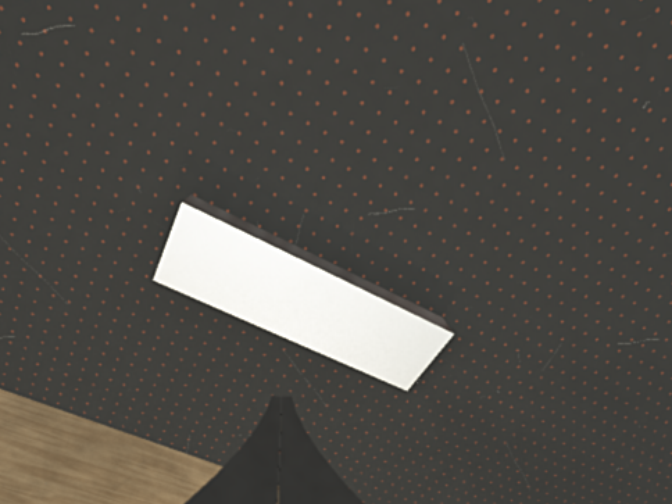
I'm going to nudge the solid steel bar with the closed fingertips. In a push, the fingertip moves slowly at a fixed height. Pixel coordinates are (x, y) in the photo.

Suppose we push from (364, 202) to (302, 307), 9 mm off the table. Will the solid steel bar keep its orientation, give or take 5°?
Yes.
